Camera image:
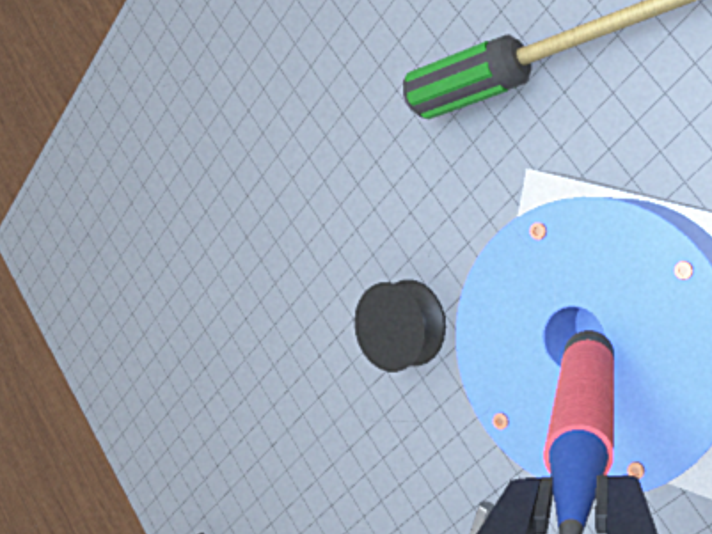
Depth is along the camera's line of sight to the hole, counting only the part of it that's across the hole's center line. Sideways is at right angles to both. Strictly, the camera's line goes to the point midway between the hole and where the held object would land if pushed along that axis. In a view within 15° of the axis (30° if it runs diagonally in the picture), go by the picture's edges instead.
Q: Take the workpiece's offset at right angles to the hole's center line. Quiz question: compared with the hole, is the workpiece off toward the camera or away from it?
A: Toward it

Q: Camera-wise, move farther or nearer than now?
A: Farther

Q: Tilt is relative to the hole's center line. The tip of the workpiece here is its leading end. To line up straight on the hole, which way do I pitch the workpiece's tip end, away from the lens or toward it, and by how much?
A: Toward the lens, 13°

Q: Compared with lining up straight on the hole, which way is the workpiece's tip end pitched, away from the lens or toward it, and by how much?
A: Away from the lens, 13°

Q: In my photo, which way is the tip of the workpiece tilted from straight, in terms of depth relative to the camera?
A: Away from the camera

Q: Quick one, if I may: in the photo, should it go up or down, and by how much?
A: Up, 6.1 mm

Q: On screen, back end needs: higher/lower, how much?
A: Higher, 18°
